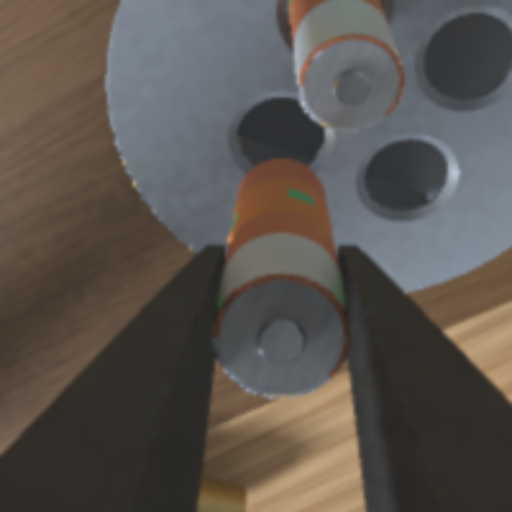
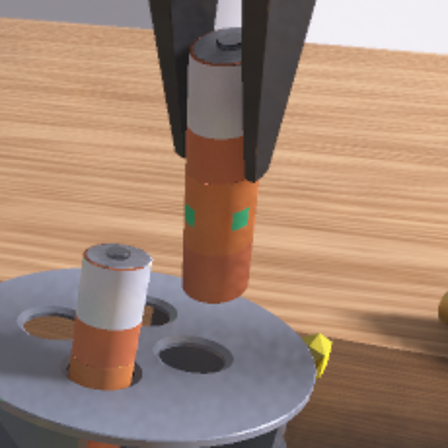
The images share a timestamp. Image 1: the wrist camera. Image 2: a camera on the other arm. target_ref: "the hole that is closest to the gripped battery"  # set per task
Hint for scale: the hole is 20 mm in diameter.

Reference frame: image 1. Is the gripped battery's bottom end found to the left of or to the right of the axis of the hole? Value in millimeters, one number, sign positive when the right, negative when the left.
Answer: -0.8
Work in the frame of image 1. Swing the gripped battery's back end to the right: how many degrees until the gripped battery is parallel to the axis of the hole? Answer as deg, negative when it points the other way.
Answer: 1
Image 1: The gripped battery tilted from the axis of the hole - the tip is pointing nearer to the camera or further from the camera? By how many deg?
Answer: Further, 17°
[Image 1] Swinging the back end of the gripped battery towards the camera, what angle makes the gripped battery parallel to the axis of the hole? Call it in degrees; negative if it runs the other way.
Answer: -17
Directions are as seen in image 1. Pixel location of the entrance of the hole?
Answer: (281, 140)
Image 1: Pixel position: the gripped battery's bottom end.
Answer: (281, 201)
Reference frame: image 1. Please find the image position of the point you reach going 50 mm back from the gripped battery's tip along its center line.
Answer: (281, 295)
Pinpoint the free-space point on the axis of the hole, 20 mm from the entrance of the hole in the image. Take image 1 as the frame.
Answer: (284, 188)
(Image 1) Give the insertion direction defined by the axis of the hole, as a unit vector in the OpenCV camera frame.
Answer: [-0.03, -0.61, 0.80]
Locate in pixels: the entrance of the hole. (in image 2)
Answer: (193, 353)
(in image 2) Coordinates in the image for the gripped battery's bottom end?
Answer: (214, 284)
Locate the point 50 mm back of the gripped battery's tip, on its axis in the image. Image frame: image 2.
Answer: (226, 110)
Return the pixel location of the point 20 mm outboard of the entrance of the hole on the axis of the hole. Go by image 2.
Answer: (207, 290)
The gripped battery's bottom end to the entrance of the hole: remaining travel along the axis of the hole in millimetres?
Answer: 21.7 mm
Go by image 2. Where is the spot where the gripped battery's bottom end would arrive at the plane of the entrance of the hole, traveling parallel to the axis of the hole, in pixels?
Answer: (199, 352)
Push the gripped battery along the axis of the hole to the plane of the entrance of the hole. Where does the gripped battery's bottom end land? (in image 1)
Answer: (278, 148)
